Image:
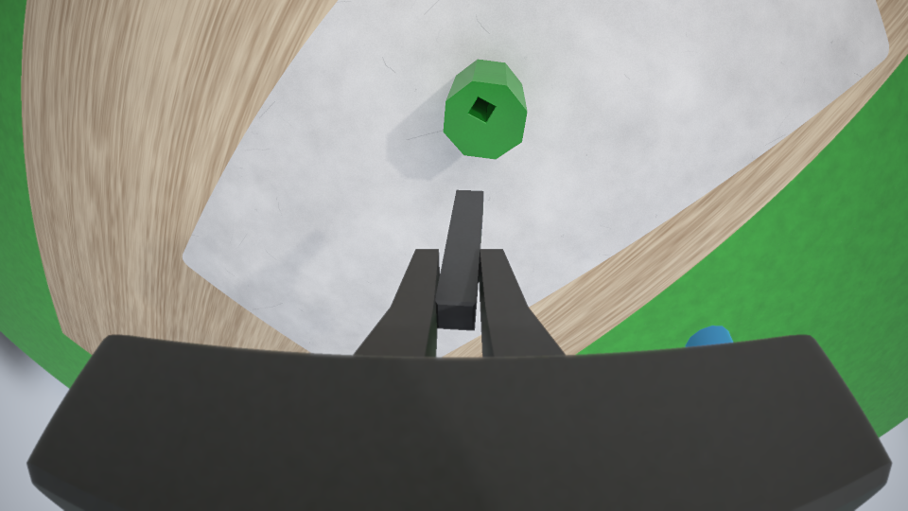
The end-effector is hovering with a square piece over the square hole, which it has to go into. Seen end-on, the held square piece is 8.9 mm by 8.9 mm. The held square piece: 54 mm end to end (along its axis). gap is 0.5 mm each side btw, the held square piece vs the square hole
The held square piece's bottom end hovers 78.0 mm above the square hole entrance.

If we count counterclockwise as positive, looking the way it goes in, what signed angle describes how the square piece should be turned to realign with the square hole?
-28°
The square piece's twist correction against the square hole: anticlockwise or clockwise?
The twist correction is clockwise.
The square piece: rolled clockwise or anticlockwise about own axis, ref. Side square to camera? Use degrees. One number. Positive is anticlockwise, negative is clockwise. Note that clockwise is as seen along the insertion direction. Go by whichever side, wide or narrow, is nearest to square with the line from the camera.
+6
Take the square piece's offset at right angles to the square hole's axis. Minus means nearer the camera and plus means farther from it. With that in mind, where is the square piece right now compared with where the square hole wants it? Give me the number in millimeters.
+5 mm
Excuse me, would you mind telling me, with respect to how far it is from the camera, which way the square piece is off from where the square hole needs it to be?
Too far from the camera
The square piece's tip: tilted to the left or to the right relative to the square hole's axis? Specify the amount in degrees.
0°
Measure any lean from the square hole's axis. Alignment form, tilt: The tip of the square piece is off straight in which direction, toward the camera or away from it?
The tip is off straight by 3° away from the camera.
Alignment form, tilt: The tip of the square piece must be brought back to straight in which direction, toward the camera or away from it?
The tip must be brought back 3° toward the camera.
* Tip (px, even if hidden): (470, 201)
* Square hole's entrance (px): (482, 110)
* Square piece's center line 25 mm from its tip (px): (464, 244)
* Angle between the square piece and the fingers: 5°
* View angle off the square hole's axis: 19°
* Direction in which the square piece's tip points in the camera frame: [0.08, -0.58, 0.81]
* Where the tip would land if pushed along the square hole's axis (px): (480, 119)
